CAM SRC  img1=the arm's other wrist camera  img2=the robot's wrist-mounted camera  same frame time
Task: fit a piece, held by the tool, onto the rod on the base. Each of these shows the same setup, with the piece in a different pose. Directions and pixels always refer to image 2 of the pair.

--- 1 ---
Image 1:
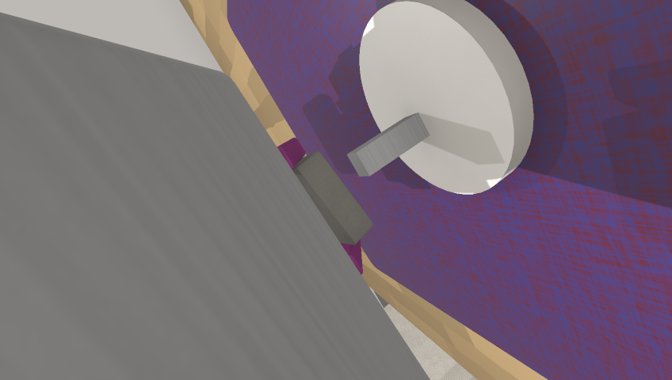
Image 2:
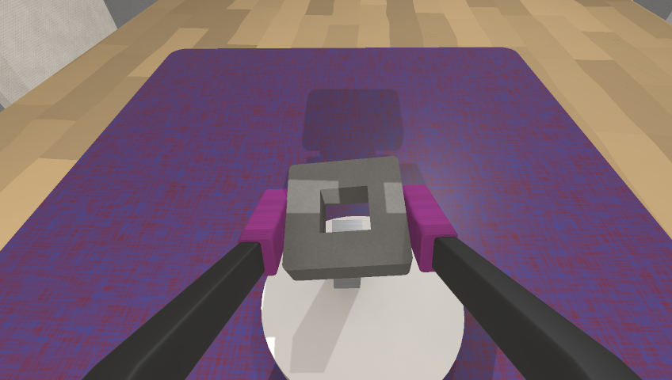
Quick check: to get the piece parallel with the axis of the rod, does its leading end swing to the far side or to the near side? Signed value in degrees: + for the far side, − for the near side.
-12
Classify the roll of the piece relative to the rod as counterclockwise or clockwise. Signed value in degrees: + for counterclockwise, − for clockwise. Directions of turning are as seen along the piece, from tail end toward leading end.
0
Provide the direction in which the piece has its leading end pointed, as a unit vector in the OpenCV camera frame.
[0.13, 0.51, 0.85]
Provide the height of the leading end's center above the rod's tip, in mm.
26.1 mm

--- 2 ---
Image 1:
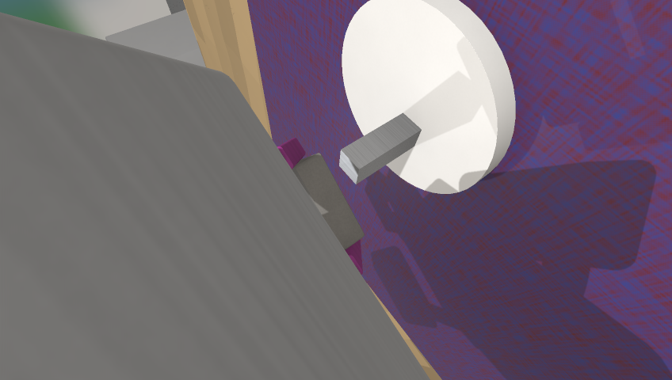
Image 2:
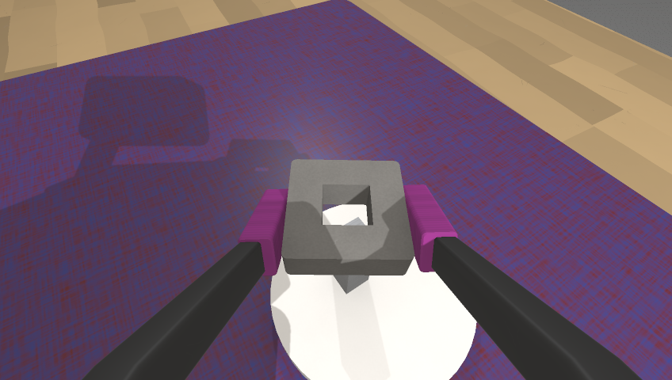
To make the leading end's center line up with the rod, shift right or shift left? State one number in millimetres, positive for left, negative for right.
-4.5
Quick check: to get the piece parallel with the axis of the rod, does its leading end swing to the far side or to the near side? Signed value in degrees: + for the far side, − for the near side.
0
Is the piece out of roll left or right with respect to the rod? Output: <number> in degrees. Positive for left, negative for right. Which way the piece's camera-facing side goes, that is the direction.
+34
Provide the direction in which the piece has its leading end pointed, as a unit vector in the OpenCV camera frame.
[-0.03, 0.61, 0.79]
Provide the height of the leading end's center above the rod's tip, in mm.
19.5 mm

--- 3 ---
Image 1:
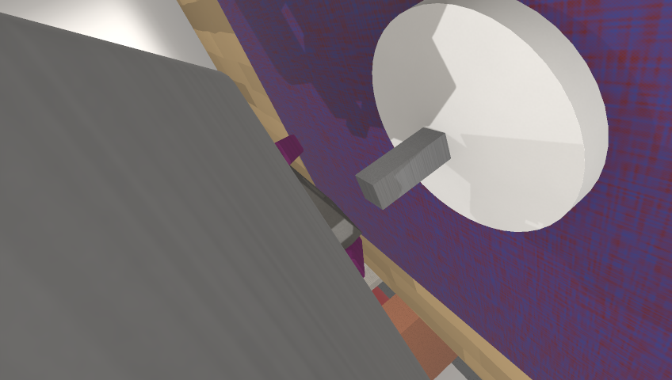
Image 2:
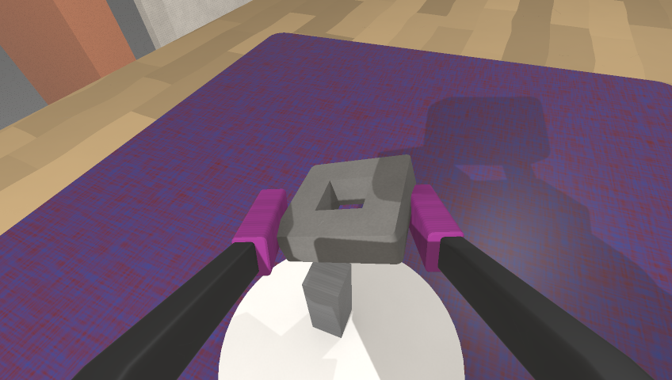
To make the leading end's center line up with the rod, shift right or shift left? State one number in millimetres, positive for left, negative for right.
+11.6
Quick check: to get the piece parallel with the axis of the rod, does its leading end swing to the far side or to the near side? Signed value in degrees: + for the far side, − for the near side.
+12
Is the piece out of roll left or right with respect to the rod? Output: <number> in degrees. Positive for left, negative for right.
-6
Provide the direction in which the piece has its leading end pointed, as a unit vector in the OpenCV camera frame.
[0.31, 0.78, 0.55]
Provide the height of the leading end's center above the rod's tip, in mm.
17.2 mm
